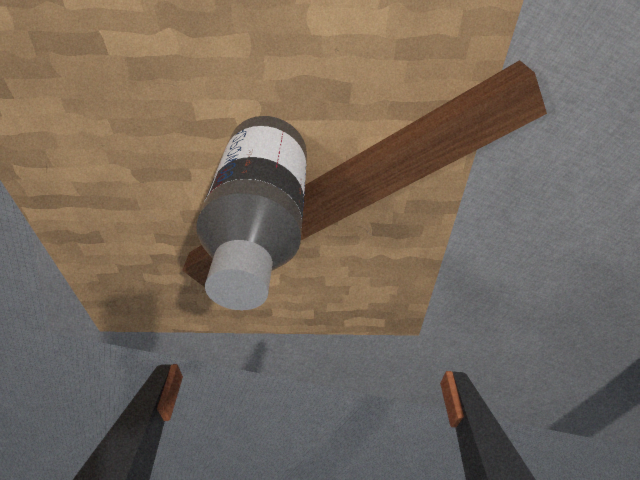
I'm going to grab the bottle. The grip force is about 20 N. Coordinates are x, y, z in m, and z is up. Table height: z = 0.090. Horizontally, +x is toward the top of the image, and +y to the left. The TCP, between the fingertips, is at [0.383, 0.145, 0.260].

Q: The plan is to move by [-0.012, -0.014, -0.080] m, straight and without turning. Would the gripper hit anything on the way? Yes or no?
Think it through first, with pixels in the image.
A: Path of the gripper's tip: [312, 373] to [343, 239]
Height above the table: 0.170 m to 0.091 m
After 0.049 m, a finger hits the bottle at [234, 283].
Answer: Yes
